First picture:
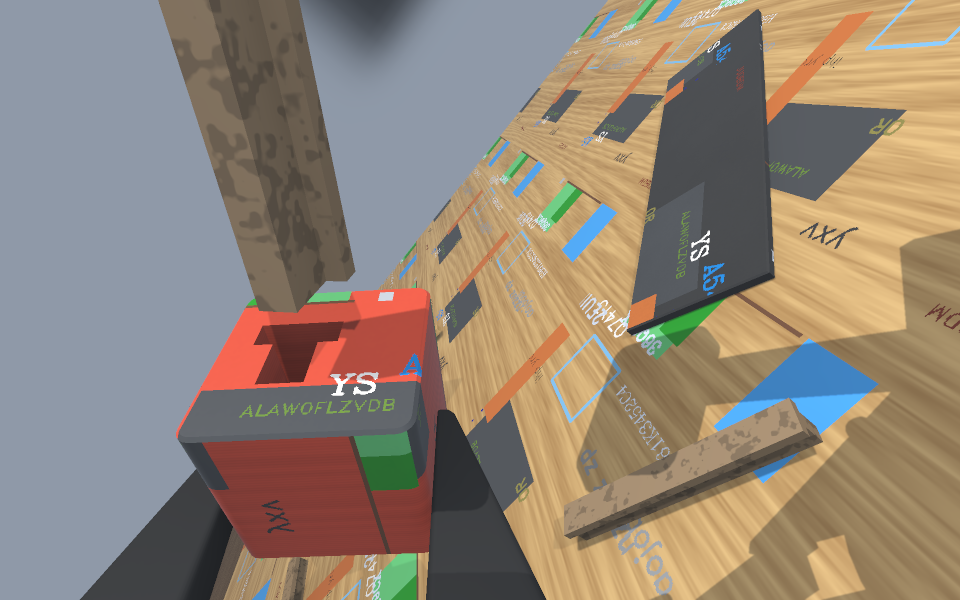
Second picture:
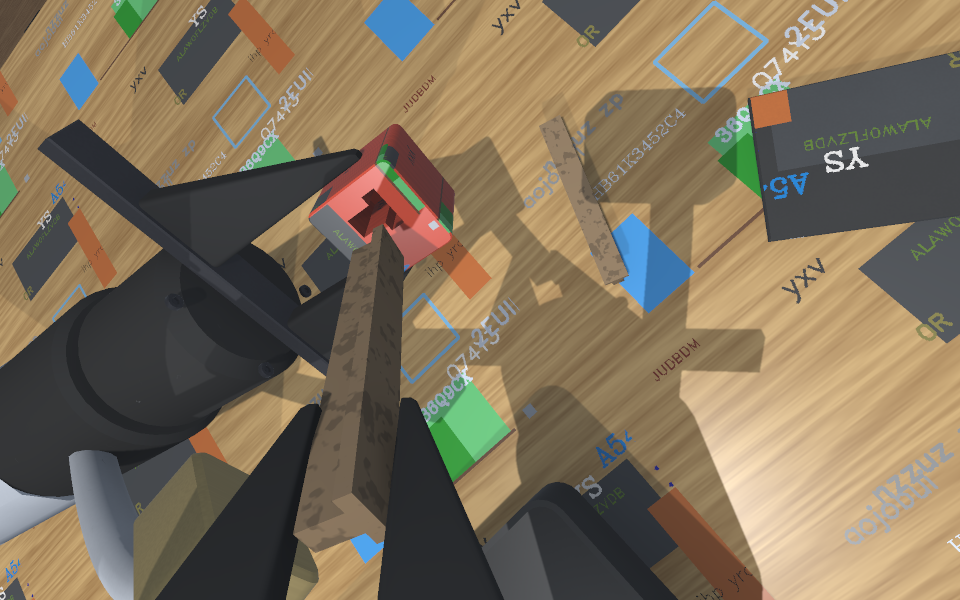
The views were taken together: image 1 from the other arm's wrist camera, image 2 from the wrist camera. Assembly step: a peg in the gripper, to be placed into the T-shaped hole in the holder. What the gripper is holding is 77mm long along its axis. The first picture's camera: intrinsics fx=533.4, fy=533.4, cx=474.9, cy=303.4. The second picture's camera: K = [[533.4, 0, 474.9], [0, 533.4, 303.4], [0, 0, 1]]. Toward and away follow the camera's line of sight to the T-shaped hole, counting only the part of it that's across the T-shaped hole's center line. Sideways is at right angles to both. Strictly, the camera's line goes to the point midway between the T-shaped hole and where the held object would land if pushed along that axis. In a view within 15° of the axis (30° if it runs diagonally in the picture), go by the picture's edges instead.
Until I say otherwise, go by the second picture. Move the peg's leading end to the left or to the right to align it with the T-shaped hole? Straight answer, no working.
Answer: Left
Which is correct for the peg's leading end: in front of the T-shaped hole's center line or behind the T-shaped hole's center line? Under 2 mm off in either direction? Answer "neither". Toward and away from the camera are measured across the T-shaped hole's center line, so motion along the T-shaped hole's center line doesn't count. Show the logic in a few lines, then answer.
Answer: The second picture: tip at (375,249), T-shaped hole at (372,217)
The first picture: tip at (299,289), T-shaped hole at (291,351)
Let g be the gap along the axis, d the offset away from the second picture's camera, and s the offset to the right in the second picture
s ≈ 3.0 mm
In the second picture it looks 7.1 mm out along the axis: 0.49 g + 0.87 d - 0.02 s = 7.1
In the first picture it looks 6.6 mm out along the axis: 0.79 g - 0.61 d + 0.06 s = 6.6
Solving: g = 10.1 mm, d = 2.5 mm
Answer: Behind
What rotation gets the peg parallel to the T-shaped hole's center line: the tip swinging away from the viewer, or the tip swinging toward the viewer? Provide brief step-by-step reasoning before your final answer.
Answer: If it were straight, the peg would be seen about 33° from end-on
It's seen about 27° from end-on
Its rear end leans 33 - 27 = 6° toward the viewer, so its tip points away from the viewer
Answer: Toward
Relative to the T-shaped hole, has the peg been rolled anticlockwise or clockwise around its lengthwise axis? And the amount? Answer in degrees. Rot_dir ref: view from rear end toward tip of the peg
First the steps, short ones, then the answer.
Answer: Across its tip, its midline runs from (357,258) to (393,240)
Matched to the T-shaped hole, that would run from (360,261) to (391,237)
So it's rolled about 11° clockwise
Answer: 11 deg clockwise
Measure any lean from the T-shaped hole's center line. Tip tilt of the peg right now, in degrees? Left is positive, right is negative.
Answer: +3°
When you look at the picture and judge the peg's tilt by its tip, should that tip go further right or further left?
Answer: The tip should go further right.
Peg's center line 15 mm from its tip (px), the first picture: (265,165)
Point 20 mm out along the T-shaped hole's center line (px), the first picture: (241,215)
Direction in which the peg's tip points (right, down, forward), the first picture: [0.07, 0.86, 0.51]
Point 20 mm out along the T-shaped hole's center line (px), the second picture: (359,259)
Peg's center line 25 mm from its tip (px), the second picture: (368,305)
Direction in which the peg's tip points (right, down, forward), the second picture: [-0.10, -0.54, 0.84]
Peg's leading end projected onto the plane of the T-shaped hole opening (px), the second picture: (381,229)
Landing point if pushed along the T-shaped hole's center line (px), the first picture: (320,352)
